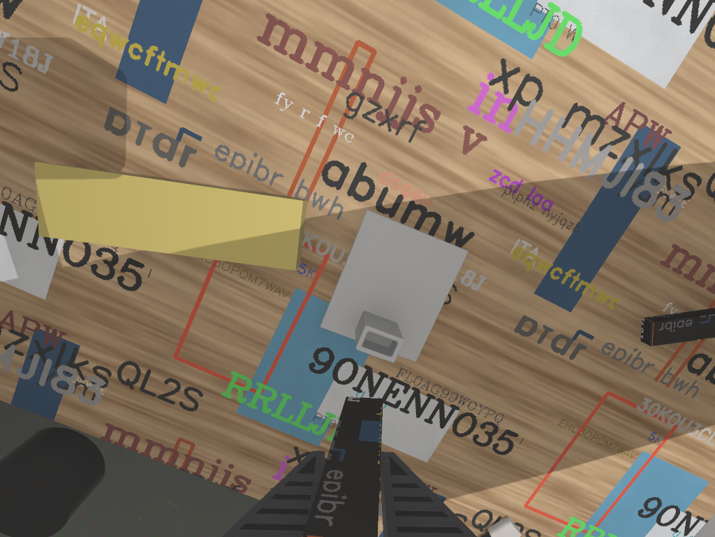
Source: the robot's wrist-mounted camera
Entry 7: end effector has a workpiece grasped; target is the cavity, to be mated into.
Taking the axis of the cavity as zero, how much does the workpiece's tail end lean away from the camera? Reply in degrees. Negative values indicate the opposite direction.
-11.6

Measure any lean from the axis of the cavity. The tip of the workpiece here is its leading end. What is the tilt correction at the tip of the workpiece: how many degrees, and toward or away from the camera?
11.6° toward the camera

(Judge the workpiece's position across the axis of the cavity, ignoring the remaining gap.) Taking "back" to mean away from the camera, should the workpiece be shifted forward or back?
forward

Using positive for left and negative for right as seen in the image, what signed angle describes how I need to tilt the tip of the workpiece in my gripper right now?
5.2°

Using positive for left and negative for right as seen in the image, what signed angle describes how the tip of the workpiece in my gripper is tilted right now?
-5.2°

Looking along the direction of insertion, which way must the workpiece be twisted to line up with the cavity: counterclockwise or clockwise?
clockwise

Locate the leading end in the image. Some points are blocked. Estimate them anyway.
[364, 406]

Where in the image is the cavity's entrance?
[380, 344]

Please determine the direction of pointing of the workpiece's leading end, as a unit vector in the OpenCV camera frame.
[0.10, -0.04, 0.99]

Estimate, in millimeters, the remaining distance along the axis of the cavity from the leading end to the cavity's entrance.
40.6 mm

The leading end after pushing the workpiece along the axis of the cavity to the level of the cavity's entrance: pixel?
[360, 363]

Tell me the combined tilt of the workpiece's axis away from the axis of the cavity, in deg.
12.7 degrees
